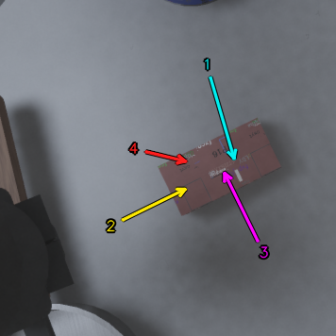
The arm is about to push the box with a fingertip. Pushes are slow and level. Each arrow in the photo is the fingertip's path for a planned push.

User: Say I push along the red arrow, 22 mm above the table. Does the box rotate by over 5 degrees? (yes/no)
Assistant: yes
